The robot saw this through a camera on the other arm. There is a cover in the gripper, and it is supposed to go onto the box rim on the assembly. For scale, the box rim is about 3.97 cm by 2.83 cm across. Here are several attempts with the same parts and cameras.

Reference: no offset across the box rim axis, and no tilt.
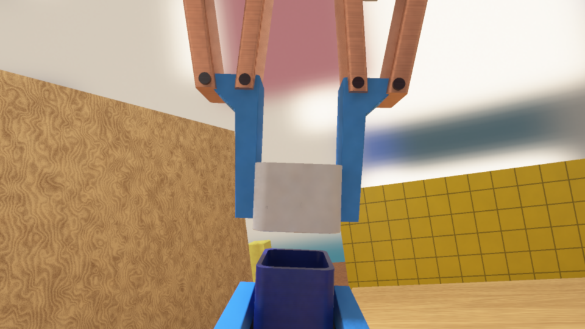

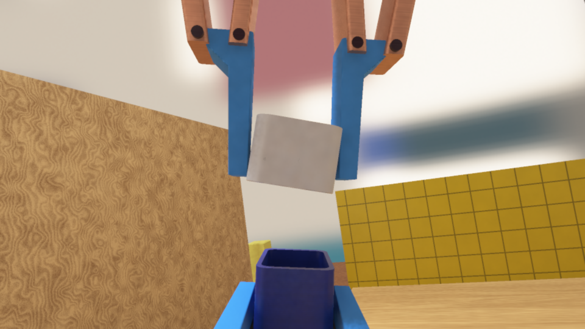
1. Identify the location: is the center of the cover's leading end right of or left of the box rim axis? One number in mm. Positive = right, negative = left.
-4.4

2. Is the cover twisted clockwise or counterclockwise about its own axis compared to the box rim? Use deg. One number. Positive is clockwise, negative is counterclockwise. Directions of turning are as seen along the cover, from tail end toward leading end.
-5

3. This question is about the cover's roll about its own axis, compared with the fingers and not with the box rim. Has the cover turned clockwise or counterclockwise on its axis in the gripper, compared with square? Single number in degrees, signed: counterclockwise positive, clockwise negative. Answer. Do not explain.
0
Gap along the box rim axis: 28.6 mm

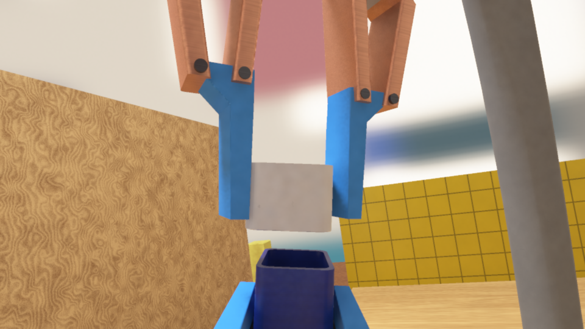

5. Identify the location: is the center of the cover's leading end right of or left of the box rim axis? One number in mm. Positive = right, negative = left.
-3.2

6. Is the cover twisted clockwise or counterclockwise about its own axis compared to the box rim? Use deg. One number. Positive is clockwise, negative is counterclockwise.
-1

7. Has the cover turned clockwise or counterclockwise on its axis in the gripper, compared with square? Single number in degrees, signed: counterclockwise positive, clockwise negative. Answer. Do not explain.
-24
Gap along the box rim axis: 12.8 mm

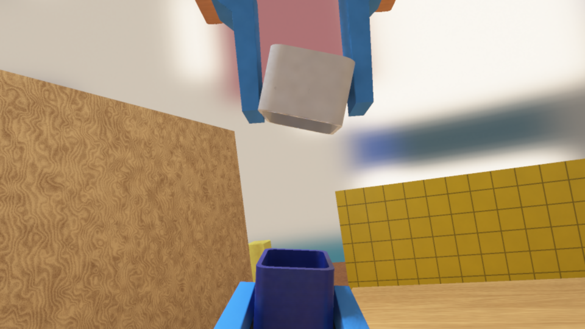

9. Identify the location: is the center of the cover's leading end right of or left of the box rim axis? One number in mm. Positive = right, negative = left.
0.0

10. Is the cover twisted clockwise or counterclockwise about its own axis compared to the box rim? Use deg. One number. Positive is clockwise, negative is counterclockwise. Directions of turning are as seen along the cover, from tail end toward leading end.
0

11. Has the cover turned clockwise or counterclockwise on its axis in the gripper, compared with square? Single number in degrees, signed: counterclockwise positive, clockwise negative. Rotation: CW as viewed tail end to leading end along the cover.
-1
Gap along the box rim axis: 55.0 mm

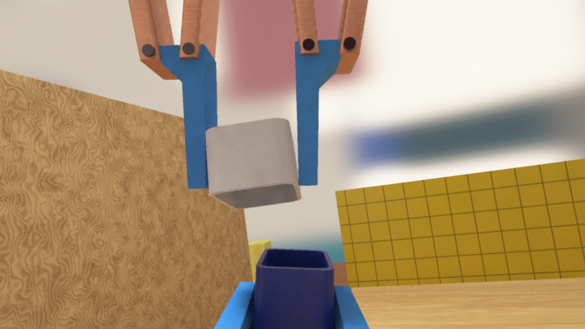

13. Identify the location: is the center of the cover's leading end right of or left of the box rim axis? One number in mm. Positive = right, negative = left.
-14.9

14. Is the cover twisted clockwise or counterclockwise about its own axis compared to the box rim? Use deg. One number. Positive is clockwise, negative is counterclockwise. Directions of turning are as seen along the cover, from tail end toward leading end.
+3

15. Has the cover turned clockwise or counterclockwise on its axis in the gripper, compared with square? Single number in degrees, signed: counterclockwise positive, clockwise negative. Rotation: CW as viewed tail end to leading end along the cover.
-3
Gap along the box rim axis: 23.8 mm

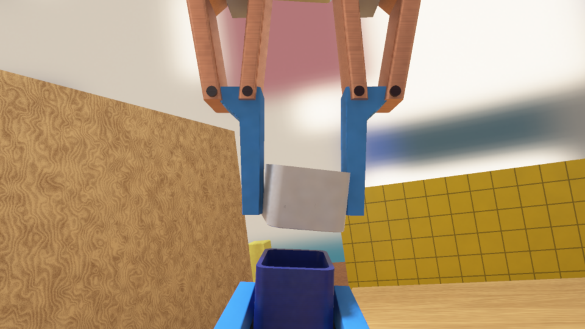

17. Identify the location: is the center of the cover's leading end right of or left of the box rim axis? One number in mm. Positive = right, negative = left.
+0.7

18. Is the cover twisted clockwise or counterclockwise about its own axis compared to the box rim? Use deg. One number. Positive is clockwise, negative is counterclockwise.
-11

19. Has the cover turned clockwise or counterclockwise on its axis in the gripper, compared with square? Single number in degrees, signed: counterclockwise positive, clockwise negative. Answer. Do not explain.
+11
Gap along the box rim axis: 13.4 mm

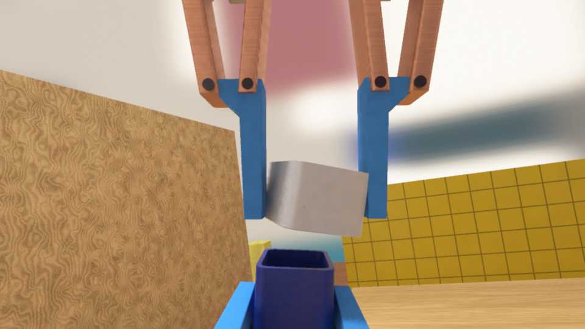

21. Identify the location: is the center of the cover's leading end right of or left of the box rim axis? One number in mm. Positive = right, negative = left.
+4.0

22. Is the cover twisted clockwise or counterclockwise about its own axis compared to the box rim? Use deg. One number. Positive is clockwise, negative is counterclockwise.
-20

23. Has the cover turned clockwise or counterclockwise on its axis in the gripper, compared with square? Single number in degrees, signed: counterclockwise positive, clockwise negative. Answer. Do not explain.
+20
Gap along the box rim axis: 13.0 mm

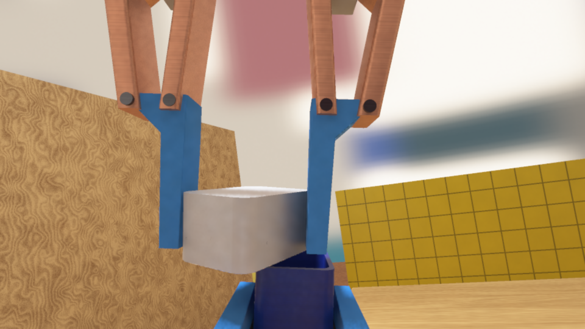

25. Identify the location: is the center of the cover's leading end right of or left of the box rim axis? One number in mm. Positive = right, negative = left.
-18.4

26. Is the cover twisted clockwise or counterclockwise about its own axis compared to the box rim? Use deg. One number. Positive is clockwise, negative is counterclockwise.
+31

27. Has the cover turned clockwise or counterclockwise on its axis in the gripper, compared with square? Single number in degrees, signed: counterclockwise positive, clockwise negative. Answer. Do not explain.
-31
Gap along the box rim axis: 2.4 mm
